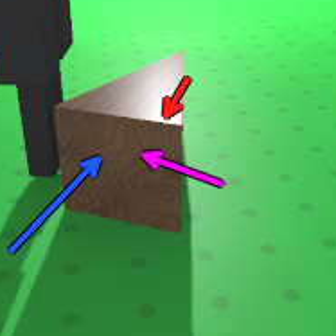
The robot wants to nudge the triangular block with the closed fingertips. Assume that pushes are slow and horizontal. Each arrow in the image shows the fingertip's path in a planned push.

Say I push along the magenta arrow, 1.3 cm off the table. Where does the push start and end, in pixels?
From (221, 183) to (144, 155)

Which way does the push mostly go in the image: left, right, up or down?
left

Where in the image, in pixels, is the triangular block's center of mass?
(144, 140)

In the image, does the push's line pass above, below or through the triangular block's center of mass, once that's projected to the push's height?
Through it

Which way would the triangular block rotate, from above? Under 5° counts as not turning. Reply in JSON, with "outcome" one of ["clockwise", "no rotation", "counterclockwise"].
{"outcome": "no rotation"}
